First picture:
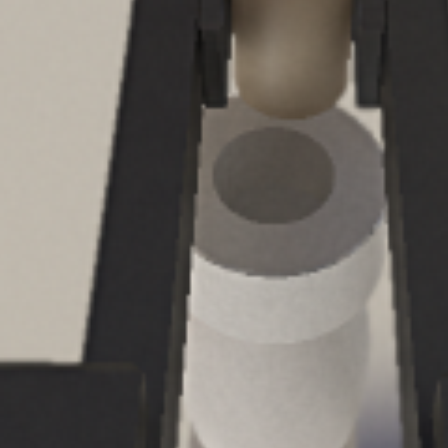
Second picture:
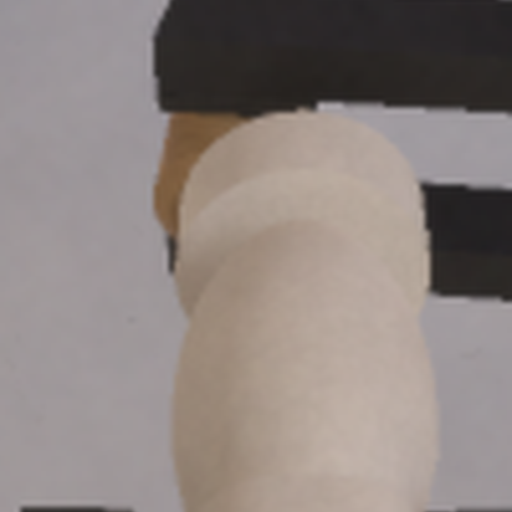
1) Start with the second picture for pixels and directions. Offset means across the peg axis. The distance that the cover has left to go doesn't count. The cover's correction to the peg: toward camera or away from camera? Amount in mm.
Away from camera, 3.1 mm.
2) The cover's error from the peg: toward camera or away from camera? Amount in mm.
Toward camera, 3.1 mm.
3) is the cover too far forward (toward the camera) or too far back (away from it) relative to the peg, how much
too far forward, 3.1 mm
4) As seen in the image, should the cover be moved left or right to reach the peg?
Left
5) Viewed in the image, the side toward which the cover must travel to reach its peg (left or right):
Left
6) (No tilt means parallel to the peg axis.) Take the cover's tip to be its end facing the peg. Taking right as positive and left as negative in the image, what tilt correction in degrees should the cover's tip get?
3.3°
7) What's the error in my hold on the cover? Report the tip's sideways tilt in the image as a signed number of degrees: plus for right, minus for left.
-3.3°
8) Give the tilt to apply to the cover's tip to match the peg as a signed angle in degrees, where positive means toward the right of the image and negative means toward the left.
+3.3°
